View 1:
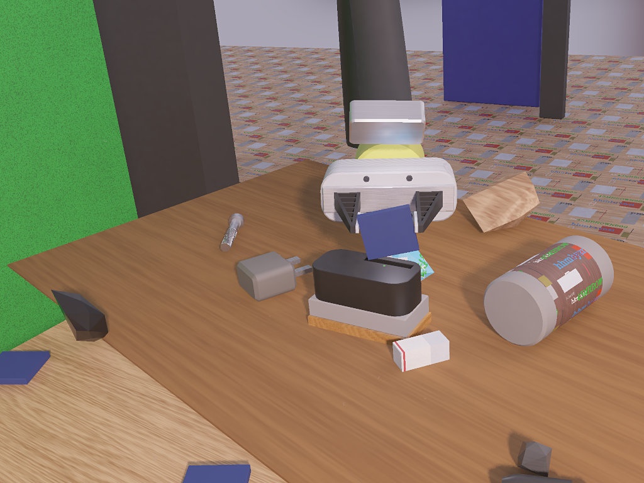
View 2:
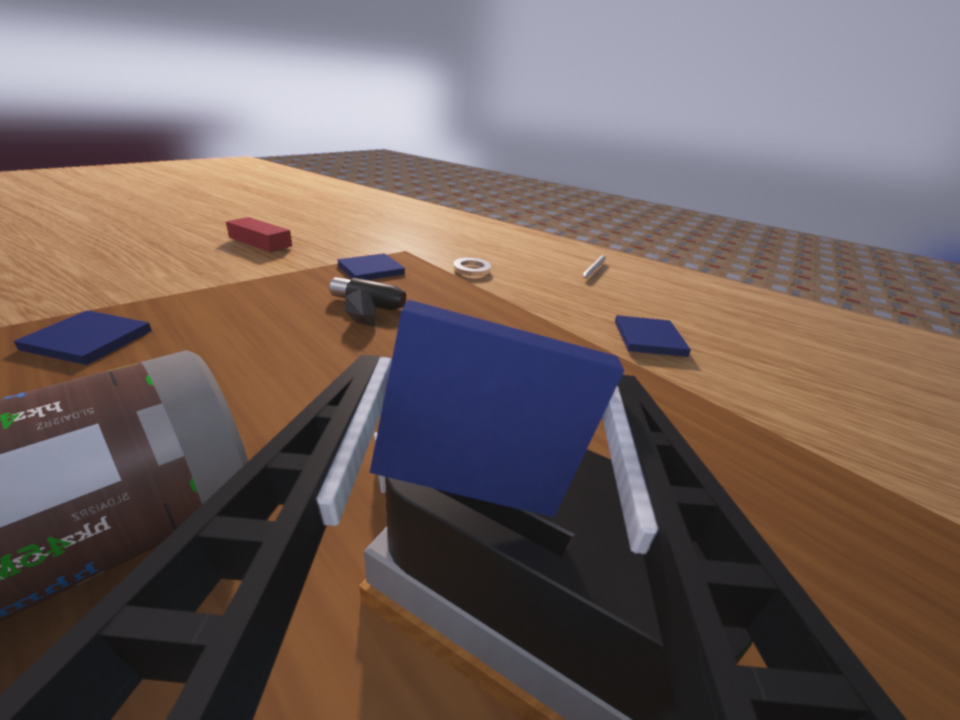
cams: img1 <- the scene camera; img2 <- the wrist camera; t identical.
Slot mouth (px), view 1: (388, 262)
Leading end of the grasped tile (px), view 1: (393, 253)
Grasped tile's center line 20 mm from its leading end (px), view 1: (387, 229)
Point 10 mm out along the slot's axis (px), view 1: (387, 250)
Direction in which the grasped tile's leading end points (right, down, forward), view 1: [0.26, 0.86, 0.44]
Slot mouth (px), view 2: (483, 501)
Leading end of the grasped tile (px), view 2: (464, 487)
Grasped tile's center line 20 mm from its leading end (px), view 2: (490, 407)
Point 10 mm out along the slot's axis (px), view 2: (487, 467)
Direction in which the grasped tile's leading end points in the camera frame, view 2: [-0.26, 0.86, 0.45]
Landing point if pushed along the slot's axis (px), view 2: (462, 507)
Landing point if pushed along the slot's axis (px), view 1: (394, 261)
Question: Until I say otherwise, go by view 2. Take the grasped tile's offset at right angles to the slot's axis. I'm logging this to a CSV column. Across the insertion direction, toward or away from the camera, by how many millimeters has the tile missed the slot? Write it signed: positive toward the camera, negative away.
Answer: 2.1
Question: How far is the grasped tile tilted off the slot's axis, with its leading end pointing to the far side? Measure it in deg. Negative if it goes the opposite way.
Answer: -4
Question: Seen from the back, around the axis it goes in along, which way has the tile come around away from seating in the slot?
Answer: Counterclockwise
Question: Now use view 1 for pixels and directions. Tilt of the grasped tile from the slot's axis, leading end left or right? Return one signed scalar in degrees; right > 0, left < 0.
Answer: 10
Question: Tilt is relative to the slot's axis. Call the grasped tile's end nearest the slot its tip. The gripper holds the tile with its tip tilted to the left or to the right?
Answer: The tip is tilted to the right.
